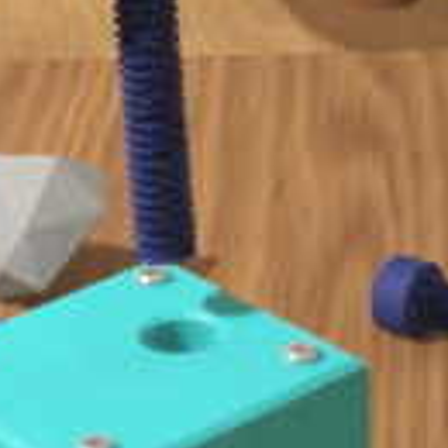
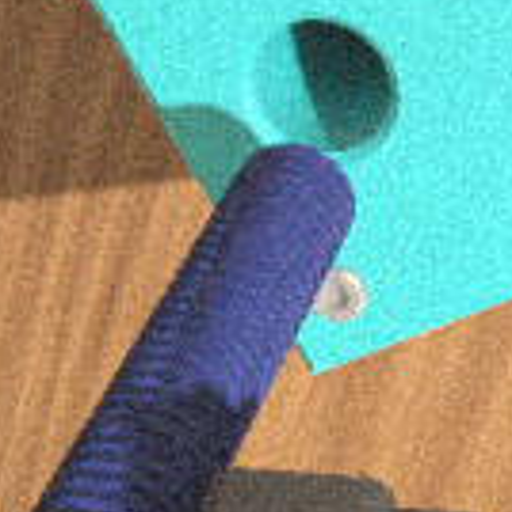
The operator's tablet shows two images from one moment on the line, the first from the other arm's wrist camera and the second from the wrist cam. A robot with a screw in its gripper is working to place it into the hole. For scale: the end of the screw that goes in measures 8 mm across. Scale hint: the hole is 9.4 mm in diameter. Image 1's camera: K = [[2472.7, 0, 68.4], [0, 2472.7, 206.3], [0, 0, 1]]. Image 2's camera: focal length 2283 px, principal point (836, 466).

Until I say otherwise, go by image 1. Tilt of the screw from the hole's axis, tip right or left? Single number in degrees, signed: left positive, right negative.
-0.2
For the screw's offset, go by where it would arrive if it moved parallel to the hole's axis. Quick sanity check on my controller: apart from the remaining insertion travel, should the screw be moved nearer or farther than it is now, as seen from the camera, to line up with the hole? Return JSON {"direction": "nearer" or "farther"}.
{"direction": "nearer"}
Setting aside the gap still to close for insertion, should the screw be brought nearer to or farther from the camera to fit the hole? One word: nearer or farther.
nearer
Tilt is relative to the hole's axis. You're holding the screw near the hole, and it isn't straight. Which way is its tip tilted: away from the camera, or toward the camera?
toward
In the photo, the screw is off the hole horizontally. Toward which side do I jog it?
The right side
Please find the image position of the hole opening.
(181, 332)
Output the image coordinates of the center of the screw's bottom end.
(166, 255)
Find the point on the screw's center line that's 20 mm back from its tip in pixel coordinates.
(153, 98)
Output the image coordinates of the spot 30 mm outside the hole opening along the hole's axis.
(164, 106)
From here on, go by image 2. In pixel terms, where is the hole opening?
(319, 90)
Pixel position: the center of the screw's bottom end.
(297, 194)
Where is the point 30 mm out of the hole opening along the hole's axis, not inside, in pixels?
(190, 268)
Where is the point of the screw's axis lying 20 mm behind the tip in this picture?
(209, 354)
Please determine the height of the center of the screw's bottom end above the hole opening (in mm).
8.7
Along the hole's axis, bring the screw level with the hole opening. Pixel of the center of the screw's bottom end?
(329, 146)
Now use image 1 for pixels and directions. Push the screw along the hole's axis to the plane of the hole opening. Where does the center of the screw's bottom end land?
(171, 318)
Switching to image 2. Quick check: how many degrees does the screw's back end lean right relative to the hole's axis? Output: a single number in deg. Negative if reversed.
-1.1
